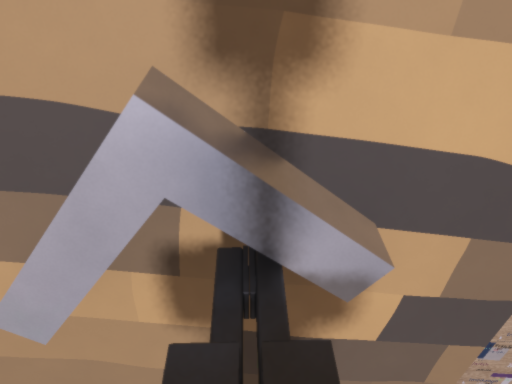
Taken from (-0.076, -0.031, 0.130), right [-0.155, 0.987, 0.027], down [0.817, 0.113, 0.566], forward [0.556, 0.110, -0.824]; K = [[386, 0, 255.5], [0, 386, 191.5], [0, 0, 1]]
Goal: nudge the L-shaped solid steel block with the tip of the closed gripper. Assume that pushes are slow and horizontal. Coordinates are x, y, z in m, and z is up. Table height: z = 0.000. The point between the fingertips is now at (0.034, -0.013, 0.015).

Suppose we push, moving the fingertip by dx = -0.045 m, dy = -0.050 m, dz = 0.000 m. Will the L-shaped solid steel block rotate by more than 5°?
Yes
